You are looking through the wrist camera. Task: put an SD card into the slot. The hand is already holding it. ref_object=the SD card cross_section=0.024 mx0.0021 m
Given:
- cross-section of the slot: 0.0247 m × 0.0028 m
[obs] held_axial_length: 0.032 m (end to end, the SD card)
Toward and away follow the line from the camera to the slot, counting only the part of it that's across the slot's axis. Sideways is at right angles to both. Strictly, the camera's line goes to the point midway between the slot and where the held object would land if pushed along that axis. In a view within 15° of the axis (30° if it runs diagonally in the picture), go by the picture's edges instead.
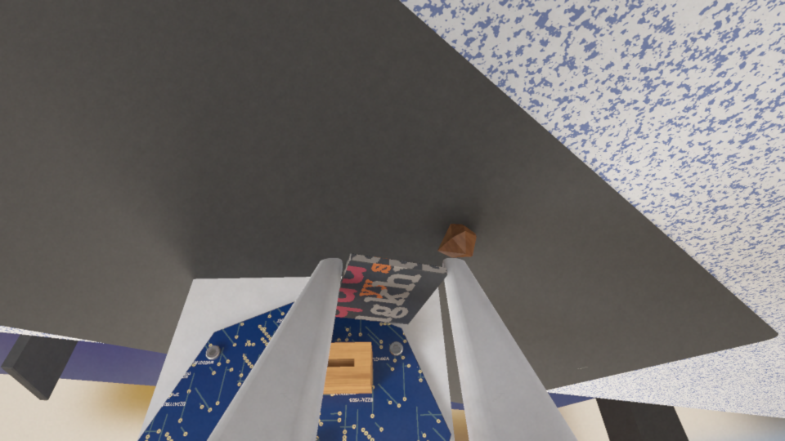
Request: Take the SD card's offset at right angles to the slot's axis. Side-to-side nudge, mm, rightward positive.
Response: -19.7 mm
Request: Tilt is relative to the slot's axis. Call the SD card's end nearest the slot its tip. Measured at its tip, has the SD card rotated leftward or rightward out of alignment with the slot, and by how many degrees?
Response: Leftward, 15°
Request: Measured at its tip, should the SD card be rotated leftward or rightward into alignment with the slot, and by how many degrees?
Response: Rightward, 15°
